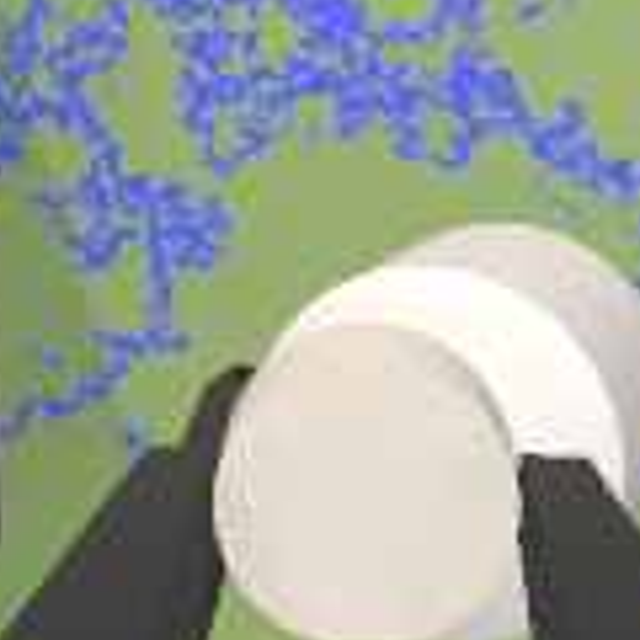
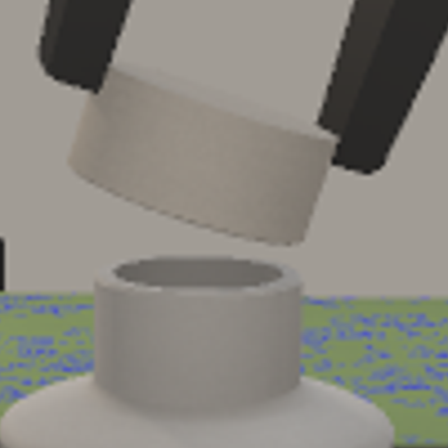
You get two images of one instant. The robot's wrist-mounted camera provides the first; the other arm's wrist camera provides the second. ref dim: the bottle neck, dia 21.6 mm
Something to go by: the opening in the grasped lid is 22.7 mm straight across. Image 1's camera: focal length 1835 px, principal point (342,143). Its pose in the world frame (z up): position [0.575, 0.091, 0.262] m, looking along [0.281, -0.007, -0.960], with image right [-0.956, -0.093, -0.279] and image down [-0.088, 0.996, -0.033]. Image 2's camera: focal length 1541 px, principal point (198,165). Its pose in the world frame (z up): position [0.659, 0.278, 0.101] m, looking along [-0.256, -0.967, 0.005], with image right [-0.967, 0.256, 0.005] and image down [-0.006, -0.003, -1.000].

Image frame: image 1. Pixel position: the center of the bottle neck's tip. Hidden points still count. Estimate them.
(383,504)
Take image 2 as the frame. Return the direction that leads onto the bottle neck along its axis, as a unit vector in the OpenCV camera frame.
[-0.01, 0.99, 0.12]
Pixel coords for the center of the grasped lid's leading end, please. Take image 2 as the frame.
(184,201)
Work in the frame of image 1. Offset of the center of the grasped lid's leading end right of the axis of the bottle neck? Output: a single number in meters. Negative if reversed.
0.000
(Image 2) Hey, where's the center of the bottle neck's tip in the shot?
(198,272)
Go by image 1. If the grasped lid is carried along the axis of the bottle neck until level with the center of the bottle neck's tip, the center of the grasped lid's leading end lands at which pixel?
(387,442)
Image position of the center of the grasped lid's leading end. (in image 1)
(367,459)
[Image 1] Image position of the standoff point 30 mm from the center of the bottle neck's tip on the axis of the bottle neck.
(275,606)
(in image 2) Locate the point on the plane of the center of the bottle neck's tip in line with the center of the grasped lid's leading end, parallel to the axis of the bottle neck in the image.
(184,261)
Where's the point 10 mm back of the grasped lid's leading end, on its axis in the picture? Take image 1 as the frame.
(366,500)
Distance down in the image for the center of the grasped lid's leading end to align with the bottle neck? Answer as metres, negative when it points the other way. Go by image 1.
0.006
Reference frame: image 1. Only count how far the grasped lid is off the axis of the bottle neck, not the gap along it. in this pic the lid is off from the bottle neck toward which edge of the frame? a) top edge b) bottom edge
a
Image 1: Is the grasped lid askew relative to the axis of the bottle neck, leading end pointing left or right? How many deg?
left, 17°
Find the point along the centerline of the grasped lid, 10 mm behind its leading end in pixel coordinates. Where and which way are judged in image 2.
(214,113)
